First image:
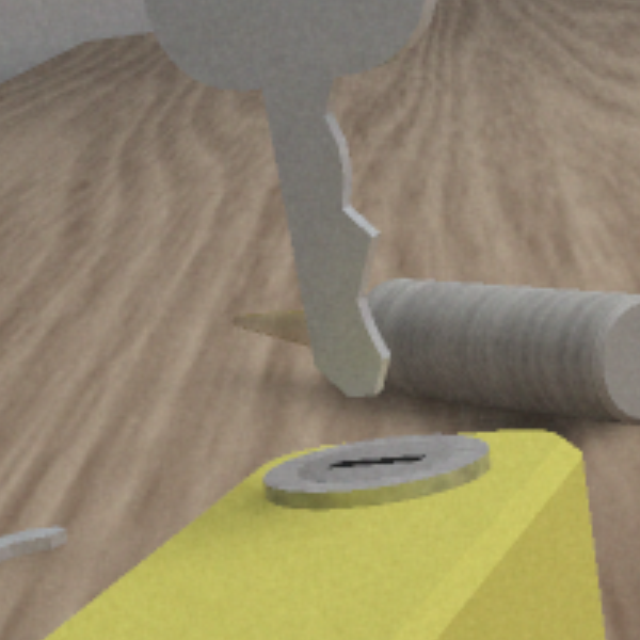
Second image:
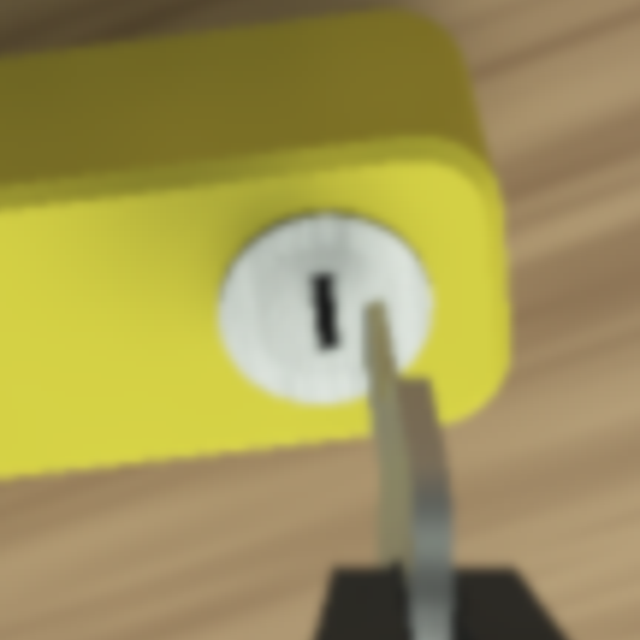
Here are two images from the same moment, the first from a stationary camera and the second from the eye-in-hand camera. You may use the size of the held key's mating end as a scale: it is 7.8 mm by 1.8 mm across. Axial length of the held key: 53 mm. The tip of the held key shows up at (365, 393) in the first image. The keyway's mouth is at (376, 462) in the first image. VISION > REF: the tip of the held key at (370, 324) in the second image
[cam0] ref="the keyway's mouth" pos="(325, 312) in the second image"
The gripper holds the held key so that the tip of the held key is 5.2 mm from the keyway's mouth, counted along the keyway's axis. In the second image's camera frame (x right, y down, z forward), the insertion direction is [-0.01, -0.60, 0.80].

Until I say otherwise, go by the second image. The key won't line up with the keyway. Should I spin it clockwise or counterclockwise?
Spin it 7° counterclockwise.
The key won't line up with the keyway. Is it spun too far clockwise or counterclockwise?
It's spun 7° too far clockwise.
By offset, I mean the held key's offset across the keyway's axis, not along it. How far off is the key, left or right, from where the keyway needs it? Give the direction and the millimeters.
4 mm right
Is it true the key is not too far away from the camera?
Yes
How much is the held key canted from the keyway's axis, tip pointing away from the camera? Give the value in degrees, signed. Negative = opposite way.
2
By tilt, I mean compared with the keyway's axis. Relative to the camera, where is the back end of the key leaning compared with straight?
Toward the camera
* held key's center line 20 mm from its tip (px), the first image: (323, 163)
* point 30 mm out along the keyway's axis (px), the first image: (323, 109)
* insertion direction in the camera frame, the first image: [0.13, 0.95, 0.29]
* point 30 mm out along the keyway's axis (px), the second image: (346, 494)
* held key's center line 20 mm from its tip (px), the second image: (389, 436)
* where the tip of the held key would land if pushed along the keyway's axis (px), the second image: (366, 295)
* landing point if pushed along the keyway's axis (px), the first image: (374, 452)
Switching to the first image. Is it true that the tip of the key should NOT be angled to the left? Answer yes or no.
no
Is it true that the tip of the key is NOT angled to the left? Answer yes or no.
yes
